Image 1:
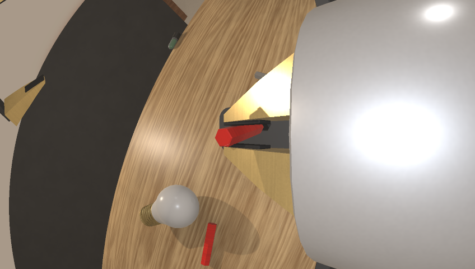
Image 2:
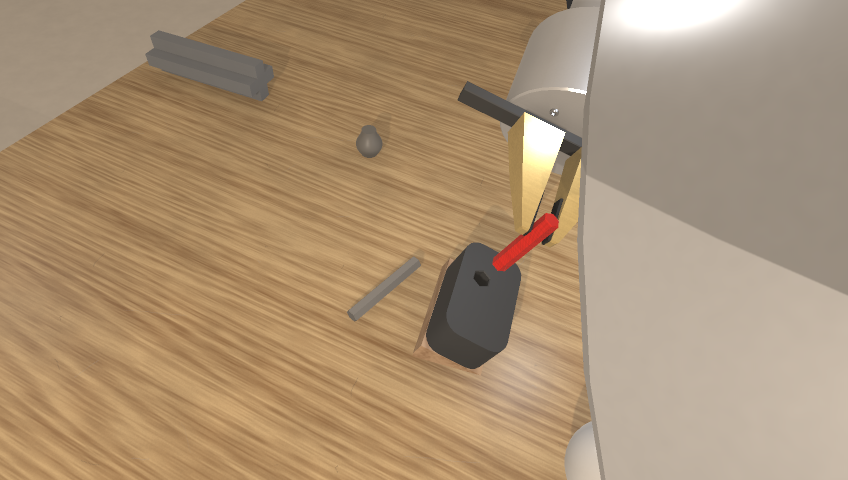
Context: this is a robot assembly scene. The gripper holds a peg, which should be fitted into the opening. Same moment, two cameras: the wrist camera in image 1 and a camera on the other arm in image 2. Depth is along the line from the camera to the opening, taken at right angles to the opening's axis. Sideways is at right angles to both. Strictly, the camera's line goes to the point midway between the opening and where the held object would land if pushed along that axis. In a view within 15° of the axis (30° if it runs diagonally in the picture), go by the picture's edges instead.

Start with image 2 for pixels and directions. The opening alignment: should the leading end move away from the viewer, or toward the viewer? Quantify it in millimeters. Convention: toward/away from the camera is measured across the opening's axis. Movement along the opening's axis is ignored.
2 mm toward

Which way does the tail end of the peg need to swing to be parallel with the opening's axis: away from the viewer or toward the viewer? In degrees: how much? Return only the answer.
4.7 deg toward

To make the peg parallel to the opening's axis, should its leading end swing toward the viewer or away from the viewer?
Away
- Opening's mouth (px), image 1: [264, 124]
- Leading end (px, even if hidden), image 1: [257, 127]
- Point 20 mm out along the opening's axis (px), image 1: [253, 124]
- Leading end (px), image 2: [498, 264]
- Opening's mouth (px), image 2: [482, 278]
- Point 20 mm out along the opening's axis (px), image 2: [499, 261]
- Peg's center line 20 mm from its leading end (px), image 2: [520, 246]
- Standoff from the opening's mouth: 16 mm
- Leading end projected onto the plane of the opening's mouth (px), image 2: [484, 278]
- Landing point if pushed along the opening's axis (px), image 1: [265, 126]

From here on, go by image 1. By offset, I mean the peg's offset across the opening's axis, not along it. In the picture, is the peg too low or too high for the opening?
It's too low in the picture.
